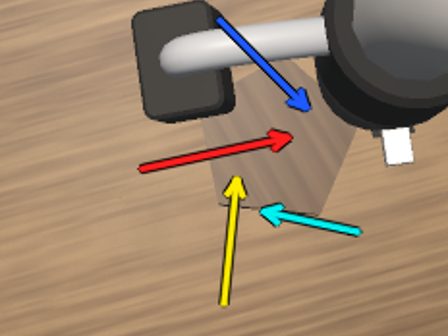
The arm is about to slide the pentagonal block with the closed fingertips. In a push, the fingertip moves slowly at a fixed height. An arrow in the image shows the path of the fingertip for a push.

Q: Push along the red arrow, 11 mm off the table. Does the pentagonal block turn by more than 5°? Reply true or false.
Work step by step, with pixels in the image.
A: The push goes from [141, 168] to [288, 137].
In the image, it goes mostly right.
The center of mass is at [275, 141].
The push's line passes through the center of mass.
Pushing right, through the center of mass, slides it with almost no turn.
Answer: false
